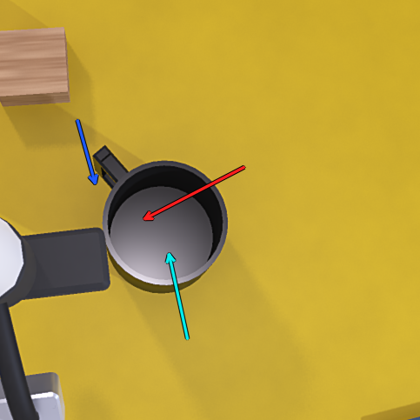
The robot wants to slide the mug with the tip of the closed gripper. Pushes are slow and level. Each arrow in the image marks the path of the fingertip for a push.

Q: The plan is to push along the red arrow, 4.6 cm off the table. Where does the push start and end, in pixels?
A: From (243, 167) to (144, 218)

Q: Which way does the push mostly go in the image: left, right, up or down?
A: left

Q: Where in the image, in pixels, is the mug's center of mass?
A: (157, 225)

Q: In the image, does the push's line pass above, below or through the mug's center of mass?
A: Above it

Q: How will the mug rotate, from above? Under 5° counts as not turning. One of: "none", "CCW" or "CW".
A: CCW
